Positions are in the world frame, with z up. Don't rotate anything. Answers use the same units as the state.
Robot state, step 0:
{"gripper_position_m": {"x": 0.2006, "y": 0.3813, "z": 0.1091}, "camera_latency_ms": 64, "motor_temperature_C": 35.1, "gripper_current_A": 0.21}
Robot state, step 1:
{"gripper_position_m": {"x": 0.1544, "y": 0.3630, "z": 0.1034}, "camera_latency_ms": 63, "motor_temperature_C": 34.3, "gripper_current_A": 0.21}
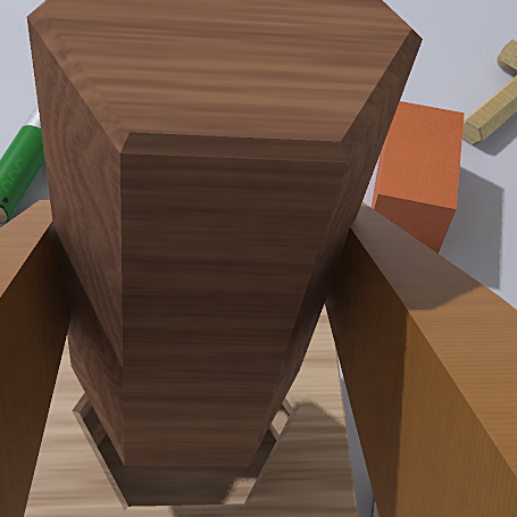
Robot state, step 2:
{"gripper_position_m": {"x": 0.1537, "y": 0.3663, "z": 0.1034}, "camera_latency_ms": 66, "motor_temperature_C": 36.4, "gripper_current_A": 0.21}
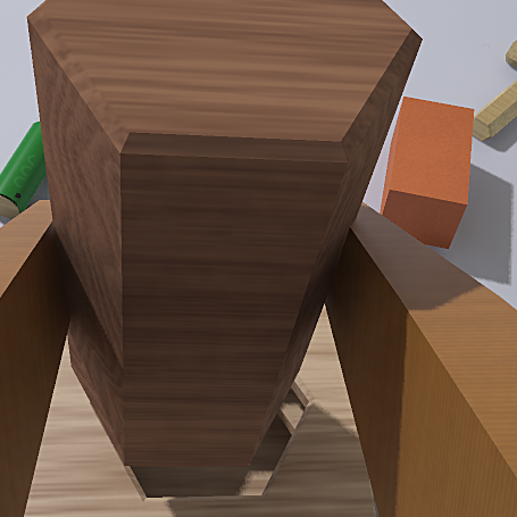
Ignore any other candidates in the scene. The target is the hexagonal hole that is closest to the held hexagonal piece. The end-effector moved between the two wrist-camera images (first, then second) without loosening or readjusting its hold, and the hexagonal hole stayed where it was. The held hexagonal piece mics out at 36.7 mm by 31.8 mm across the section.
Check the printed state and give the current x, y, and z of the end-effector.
{"x": 0.1537, "y": 0.3663, "z": 0.1034}

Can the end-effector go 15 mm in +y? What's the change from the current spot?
{"x": 0.0000, "y": 0.0150, "z": 0.0000}

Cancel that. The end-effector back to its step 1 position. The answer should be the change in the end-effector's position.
{"x": 0.0007, "y": -0.0033, "z": 0.0000}
